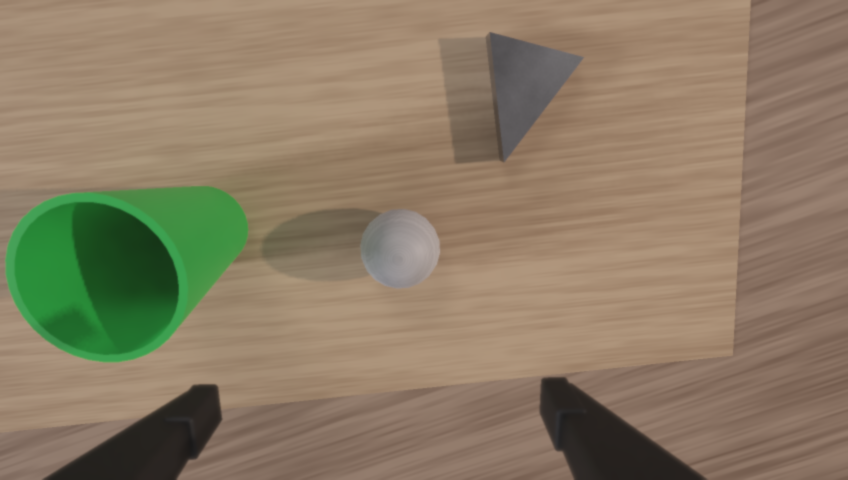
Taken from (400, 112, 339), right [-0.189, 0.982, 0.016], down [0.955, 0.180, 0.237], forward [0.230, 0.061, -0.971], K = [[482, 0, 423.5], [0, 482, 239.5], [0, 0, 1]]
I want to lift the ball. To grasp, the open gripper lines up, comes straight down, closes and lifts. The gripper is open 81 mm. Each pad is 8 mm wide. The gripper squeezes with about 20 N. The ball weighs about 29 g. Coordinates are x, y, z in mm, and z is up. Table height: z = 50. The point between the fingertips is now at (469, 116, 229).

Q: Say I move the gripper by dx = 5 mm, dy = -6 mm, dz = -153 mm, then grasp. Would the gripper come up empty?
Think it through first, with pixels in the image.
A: Open fingertips: (316, 254) and (460, 251)
Their height above the table: 26 mm
Way in: clear.
The fingers overlap it by 19 mm from their tips.
Width at the pads: 43 mm
Once gripped, the pads press on it about 10° from head-on.
Weight: about 29 g
Center of mass: (400, 248), 2 mm horizontally from the middle of where it's gripped
The pads can hold that.
Answer: No

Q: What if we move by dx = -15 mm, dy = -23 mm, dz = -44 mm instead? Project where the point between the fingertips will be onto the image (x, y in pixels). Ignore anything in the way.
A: (329, 273)

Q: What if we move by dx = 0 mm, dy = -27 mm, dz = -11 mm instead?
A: (285, 360)

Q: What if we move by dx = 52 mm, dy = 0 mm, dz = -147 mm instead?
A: (383, 336)

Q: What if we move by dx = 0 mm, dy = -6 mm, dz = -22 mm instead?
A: (364, 354)

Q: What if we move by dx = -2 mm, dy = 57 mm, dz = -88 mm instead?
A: (525, 304)

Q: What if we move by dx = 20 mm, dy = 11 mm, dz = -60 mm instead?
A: (411, 362)

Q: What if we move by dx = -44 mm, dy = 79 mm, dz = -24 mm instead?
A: (681, 263)
